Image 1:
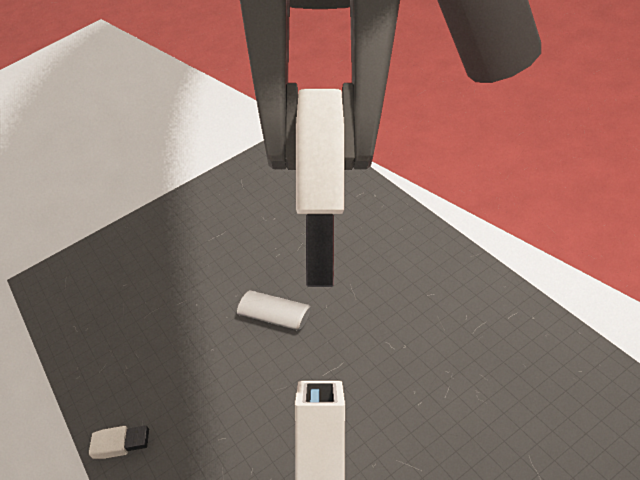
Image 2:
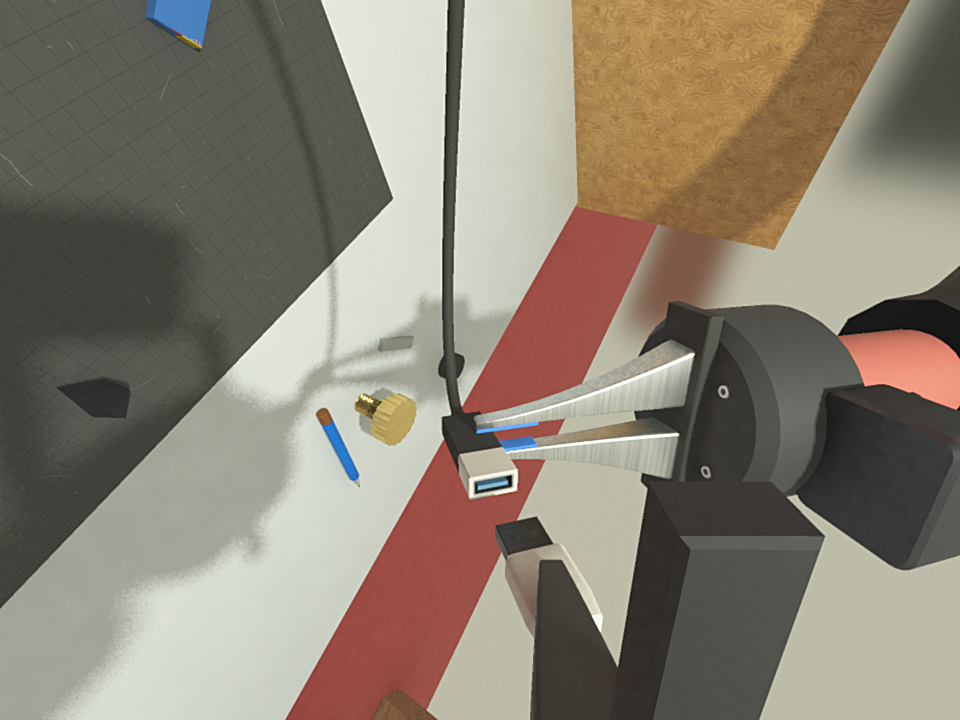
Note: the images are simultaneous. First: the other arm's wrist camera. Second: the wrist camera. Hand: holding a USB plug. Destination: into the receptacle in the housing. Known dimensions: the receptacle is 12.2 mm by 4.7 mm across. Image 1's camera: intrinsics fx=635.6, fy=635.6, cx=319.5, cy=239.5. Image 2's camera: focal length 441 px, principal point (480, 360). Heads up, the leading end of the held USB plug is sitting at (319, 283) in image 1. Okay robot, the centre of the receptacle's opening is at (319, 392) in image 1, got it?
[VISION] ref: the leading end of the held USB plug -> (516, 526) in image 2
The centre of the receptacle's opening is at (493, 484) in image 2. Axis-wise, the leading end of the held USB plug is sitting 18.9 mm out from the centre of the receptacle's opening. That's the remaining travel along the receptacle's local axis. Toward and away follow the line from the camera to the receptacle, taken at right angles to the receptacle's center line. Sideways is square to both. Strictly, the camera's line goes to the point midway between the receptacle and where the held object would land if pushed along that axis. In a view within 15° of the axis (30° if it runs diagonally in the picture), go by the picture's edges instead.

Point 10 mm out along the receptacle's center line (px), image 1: (319, 335)
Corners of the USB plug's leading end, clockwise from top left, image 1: (307, 280), (332, 280), (333, 287), (306, 287)
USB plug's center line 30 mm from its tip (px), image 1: (319, 108)
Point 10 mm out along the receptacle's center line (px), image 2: (504, 505)
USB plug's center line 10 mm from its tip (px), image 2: (530, 554)
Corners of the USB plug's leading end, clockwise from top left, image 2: (494, 524), (537, 515), (536, 528), (494, 537)
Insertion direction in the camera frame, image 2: [-0.29, -0.35, 0.89]
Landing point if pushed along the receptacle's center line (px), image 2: (493, 484)
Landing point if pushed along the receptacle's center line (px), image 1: (319, 392)
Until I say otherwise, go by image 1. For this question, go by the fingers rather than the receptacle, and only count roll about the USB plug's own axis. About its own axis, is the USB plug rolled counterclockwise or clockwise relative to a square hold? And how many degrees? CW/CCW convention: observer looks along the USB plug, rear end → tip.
0 degrees
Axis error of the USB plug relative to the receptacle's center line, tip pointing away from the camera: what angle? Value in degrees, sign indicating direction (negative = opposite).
0
